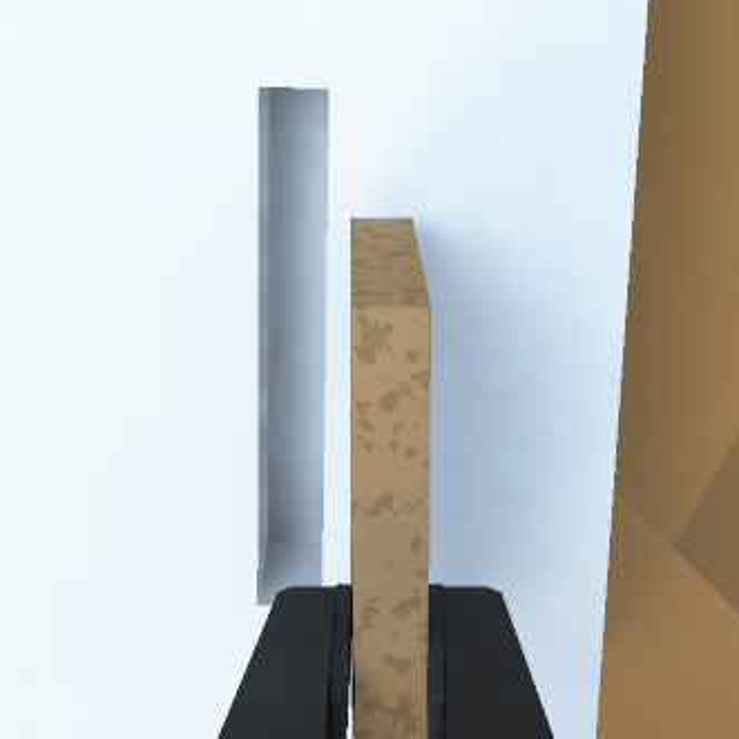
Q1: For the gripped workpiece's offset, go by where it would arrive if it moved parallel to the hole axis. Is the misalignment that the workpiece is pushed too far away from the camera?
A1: Yes
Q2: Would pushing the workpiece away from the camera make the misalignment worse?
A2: Yes
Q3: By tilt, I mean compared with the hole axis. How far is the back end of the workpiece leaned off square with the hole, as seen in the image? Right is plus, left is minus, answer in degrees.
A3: 1.9°
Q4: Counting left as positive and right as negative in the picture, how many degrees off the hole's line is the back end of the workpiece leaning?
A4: -1.9°
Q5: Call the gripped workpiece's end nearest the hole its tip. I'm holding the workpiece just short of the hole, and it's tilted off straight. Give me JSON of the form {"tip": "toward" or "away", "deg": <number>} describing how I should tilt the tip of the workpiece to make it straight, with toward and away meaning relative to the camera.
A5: {"tip": "toward", "deg": 7.3}
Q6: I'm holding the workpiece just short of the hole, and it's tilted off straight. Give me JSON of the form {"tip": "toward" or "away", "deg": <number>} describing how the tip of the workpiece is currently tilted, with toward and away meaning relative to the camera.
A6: {"tip": "away", "deg": 7.3}
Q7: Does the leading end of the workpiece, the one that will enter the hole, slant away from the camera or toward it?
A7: away
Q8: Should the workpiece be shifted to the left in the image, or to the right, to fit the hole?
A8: It should be shifted to the left.
